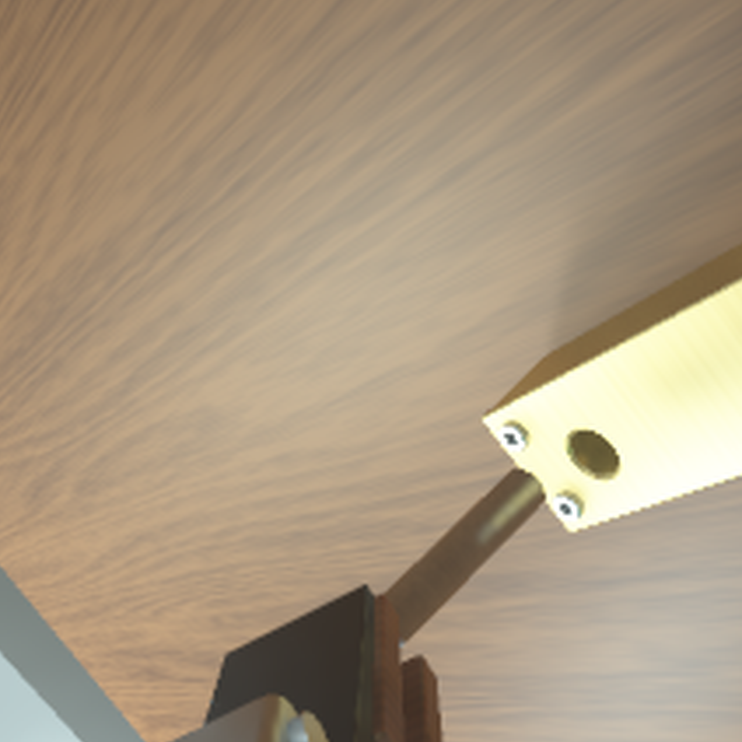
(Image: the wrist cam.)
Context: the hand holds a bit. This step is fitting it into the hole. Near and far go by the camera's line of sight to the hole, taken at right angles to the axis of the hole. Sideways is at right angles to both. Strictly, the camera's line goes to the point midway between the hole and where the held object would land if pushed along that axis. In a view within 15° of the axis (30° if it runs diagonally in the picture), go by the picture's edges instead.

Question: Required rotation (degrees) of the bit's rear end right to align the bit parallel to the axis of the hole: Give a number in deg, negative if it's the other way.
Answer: 2
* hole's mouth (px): (592, 454)
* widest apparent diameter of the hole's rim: 56 px
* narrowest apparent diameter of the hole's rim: 36 px
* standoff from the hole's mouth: 16.1 mm
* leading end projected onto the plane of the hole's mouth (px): (581, 428)
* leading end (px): (529, 484)

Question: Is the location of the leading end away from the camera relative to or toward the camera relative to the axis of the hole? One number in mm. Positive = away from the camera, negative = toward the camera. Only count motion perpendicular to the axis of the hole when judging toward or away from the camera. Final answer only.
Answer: -3.3

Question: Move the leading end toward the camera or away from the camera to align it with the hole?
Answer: away
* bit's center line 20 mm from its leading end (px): (451, 561)
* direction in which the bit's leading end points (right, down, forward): [0.65, -0.58, 0.49]
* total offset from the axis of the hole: 5.4 mm
